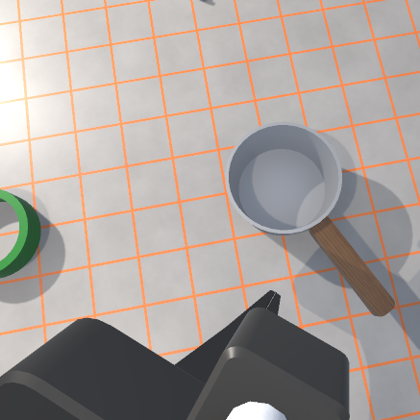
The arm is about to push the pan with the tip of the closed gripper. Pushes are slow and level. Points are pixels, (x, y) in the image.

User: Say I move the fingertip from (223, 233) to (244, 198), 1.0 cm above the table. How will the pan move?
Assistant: It slides, and turns clockwise by about 10° (seen from above).
